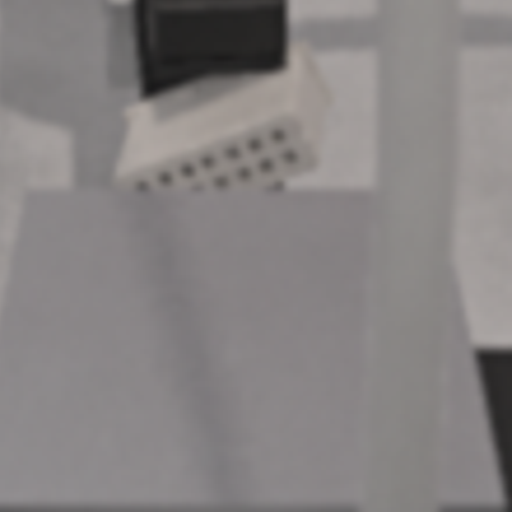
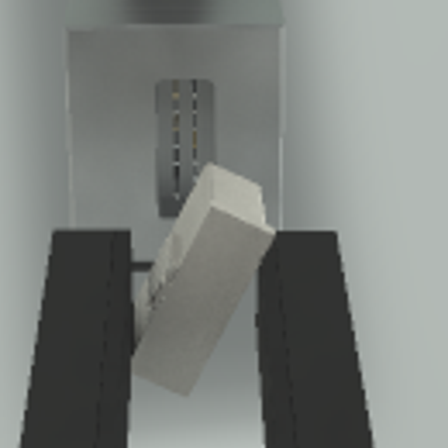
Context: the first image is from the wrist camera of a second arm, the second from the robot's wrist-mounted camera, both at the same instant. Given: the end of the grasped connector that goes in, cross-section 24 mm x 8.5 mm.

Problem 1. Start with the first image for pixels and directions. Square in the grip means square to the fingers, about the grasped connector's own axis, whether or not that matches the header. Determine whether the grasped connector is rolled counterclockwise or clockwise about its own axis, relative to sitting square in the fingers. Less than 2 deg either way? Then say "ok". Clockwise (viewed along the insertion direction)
clockwise
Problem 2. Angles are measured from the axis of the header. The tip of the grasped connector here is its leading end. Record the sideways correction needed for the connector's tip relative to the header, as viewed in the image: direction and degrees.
Right, 6°
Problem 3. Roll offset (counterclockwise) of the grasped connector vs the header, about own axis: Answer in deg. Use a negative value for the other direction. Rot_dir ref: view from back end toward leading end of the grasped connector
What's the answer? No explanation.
-26
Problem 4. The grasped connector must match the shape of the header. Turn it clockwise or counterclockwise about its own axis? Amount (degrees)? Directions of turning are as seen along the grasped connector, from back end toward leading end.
counterclockwise, 26 deg
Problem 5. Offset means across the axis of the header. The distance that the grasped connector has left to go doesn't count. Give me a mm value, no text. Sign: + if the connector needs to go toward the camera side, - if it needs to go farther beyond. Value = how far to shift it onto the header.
-1.5
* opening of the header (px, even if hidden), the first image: (227, 312)
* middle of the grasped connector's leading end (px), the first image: (215, 172)
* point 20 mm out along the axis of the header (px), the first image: (227, 205)
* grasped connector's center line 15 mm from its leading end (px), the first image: (229, 108)
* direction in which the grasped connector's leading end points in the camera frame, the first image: [-0.10, 0.37, -0.92]
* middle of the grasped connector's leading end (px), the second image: (196, 244)
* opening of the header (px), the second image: (185, 150)
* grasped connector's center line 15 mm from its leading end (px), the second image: (199, 298)
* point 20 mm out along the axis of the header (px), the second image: (186, 218)
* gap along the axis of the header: 24.7 mm
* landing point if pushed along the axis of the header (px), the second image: (194, 159)
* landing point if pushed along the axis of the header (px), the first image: (213, 300)
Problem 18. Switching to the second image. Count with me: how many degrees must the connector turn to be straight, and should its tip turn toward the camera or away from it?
6 degrees, toward the camera.
